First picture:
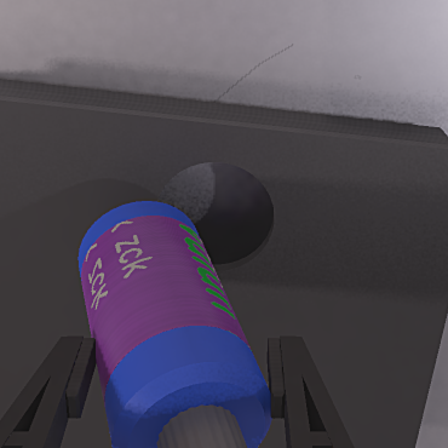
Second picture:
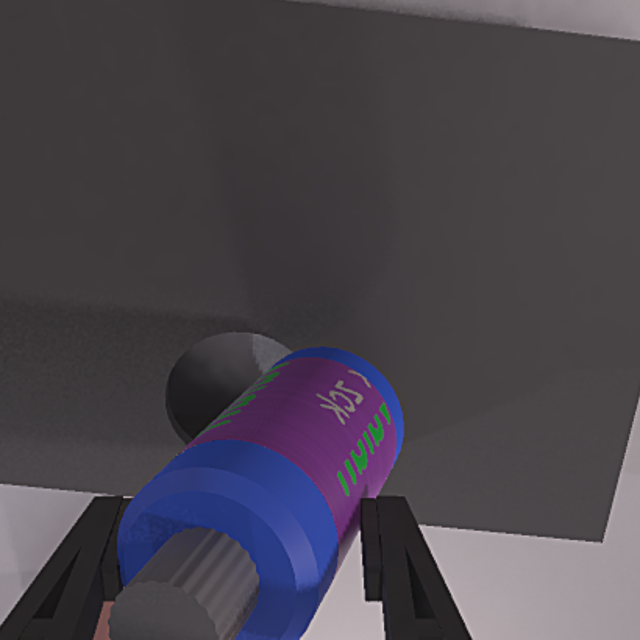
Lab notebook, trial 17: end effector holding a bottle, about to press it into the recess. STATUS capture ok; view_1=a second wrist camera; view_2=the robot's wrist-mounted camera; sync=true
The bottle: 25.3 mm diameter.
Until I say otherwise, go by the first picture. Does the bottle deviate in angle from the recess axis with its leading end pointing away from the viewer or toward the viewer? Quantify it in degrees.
Toward, 4°
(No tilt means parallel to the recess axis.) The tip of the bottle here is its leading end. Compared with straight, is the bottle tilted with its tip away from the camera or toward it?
It's tilted with its tip toward the camera.
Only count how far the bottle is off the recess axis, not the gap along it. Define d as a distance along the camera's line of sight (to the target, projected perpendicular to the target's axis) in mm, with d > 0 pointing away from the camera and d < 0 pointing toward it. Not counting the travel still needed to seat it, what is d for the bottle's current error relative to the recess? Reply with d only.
5.1
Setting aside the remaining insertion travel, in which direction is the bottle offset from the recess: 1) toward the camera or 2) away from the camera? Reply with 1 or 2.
2
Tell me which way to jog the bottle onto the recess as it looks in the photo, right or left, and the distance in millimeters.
Right, 15.1 millimeters
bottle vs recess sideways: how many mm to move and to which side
15.1 mm, right
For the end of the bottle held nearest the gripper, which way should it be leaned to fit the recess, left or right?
left
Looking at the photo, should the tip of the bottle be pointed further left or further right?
It should be pointed further right.
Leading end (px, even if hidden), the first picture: (138, 249)
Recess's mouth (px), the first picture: (214, 218)
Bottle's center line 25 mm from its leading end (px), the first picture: (162, 323)
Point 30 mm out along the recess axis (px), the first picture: (210, 285)
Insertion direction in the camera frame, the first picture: [0.00, -0.34, 0.94]
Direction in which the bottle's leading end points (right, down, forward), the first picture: [-0.28, -0.44, 0.85]
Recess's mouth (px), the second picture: (240, 400)
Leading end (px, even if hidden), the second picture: (330, 417)
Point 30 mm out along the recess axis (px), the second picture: (224, 497)
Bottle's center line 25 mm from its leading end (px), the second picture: (282, 479)
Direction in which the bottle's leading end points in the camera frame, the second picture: [0.28, -0.21, 0.94]
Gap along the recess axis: 10.3 mm
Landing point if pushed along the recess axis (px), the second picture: (329, 388)
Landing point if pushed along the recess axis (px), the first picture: (144, 228)
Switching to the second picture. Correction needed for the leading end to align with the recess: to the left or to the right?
Left
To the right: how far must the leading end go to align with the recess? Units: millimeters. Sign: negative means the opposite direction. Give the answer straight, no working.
-15.5
